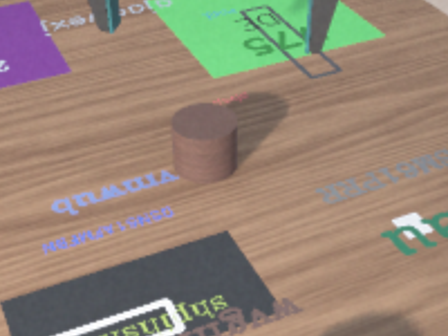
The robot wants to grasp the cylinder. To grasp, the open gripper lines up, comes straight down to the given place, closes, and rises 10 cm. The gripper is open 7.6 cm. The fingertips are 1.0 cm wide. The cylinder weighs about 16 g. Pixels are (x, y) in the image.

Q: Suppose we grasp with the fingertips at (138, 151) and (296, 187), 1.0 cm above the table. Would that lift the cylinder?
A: No.
